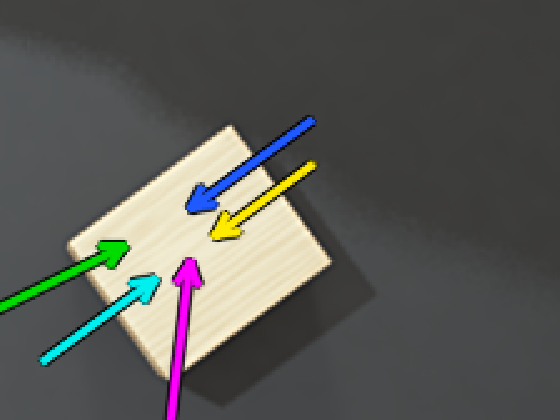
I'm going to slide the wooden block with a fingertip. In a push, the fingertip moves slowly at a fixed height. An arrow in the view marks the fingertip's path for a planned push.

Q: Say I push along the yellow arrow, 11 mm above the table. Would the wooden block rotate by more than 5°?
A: No.

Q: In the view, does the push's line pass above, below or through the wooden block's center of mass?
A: Through it

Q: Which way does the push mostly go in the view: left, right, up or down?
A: left

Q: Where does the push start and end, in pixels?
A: From [312, 165] to [215, 235]
